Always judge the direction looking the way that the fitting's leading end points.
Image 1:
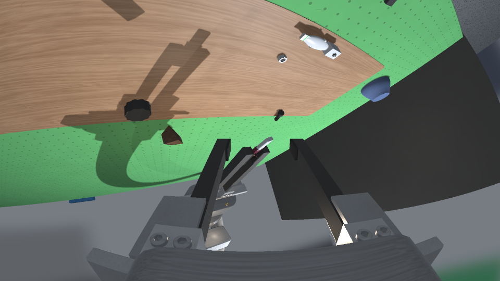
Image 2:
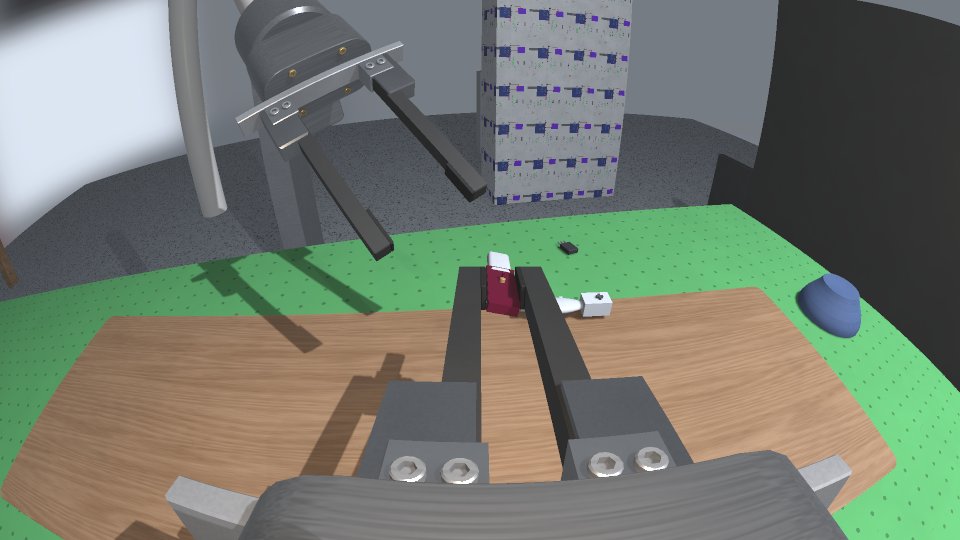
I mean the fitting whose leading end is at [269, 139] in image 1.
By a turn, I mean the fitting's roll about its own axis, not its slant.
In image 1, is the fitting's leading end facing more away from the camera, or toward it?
toward
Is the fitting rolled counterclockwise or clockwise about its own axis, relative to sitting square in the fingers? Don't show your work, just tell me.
clockwise
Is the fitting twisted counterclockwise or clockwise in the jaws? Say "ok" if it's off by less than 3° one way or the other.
clockwise
